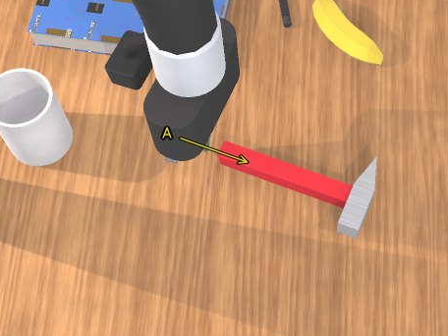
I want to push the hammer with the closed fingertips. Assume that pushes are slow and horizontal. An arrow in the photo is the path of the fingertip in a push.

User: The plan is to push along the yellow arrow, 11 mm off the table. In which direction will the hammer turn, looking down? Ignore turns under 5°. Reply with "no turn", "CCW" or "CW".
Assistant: no turn
